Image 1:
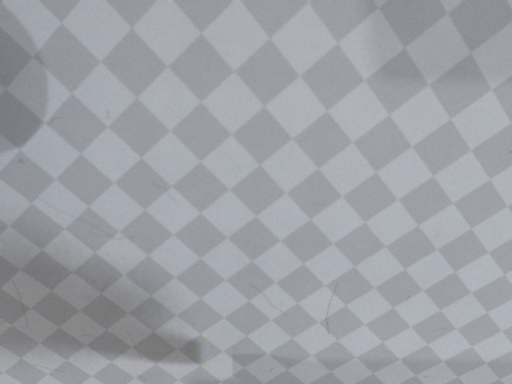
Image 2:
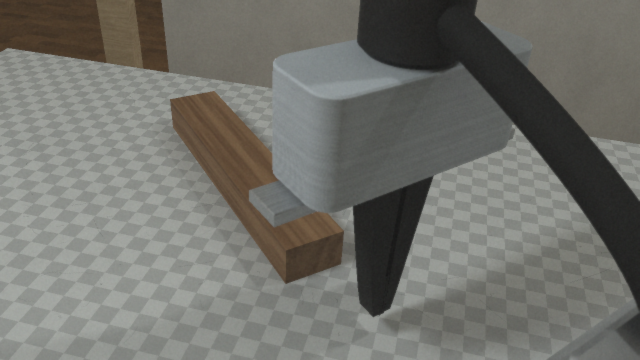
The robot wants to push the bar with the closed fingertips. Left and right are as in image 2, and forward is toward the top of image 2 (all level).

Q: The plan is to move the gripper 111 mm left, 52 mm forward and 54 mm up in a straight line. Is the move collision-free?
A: Yes
